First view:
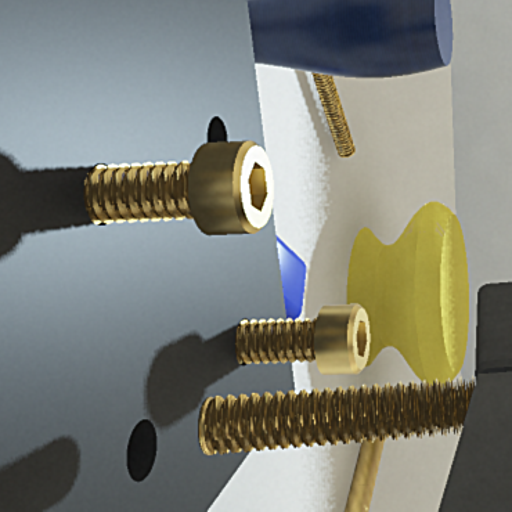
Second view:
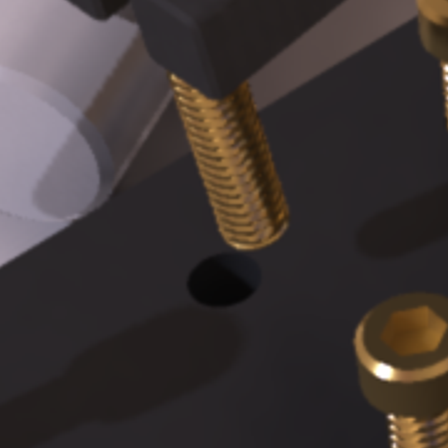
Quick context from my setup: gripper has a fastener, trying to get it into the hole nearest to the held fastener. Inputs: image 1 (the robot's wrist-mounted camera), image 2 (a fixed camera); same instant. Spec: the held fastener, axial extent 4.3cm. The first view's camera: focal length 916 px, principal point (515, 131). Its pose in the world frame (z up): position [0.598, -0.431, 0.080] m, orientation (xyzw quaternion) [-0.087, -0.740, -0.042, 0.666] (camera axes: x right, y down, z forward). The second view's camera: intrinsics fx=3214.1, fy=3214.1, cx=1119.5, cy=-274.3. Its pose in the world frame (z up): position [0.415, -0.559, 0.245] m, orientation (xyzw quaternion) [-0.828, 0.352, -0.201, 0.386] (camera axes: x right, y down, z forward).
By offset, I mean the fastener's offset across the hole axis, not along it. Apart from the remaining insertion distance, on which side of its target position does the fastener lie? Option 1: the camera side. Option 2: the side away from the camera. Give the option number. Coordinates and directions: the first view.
1
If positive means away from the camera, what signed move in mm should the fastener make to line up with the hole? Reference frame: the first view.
+3.3 mm
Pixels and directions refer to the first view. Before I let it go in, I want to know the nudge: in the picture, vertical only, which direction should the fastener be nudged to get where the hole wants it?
Down
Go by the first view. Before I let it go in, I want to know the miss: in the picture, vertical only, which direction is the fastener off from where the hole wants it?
Up
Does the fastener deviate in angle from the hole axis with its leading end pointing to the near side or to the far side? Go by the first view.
Near side
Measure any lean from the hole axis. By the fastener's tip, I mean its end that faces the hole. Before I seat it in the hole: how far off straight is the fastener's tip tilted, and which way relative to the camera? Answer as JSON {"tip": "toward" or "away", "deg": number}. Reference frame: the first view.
{"tip": "toward", "deg": 6}
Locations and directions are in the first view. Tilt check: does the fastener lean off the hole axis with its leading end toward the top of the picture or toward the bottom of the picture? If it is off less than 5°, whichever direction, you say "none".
none
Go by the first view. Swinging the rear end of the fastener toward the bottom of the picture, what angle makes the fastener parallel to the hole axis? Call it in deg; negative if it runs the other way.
3
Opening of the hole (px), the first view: (142, 450)
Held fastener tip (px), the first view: (206, 425)
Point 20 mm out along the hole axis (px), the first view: (323, 447)
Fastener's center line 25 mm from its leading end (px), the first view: (447, 407)
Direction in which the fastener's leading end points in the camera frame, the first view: [-1.00, 0.08, -0.01]
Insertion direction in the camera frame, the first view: [-0.99, 0.05, 0.11]
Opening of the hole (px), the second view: (224, 279)
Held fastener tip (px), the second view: (256, 224)
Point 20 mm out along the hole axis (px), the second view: (198, 118)
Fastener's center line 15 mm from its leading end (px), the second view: (219, 112)
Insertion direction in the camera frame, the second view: [-0.06, 0.78, 0.62]
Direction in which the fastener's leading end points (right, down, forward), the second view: [0.02, 0.72, 0.69]
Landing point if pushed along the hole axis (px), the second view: (266, 291)
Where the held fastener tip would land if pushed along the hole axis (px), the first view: (128, 427)
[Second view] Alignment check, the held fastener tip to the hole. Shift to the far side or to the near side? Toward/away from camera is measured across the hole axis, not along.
Far side
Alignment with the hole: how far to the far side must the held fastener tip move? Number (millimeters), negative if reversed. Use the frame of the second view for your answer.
2.3
